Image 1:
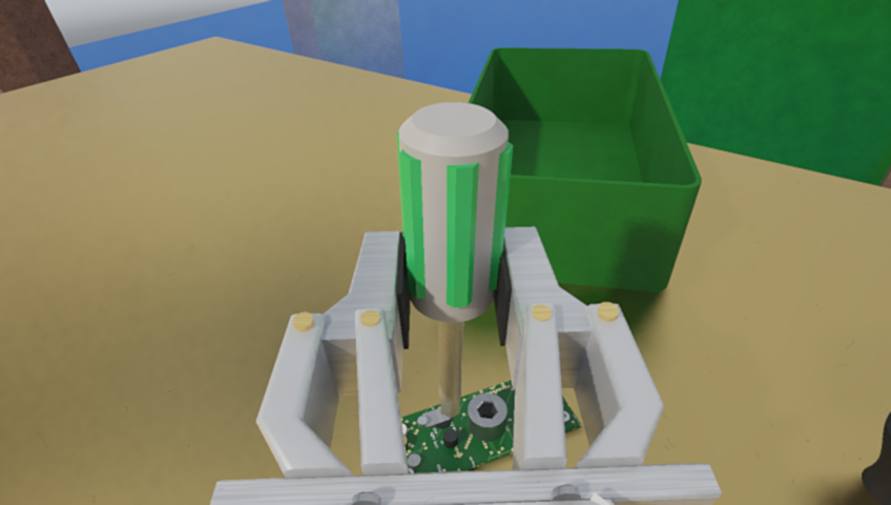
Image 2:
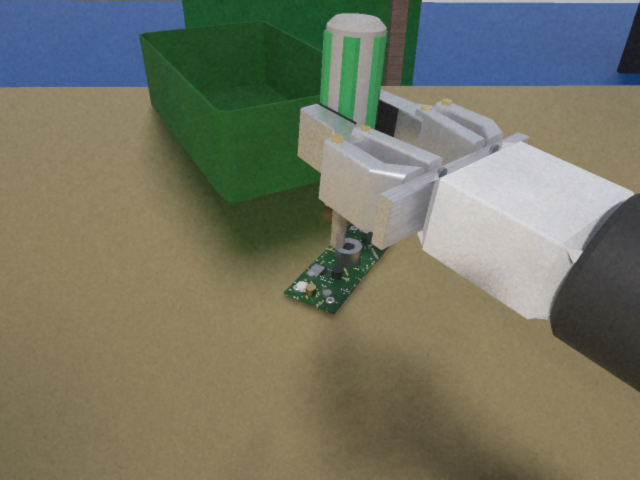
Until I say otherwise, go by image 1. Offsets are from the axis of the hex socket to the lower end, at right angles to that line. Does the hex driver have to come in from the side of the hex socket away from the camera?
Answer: No
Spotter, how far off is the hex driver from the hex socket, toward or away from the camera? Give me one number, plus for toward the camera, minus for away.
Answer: +6.8 mm
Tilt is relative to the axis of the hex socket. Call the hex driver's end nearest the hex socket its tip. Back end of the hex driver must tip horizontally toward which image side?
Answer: Left
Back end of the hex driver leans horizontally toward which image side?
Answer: Right
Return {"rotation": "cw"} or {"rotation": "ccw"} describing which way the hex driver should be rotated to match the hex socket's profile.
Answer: {"rotation": "ccw"}
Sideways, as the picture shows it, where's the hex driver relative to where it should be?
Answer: Too far left
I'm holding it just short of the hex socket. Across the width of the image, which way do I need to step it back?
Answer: To the right.
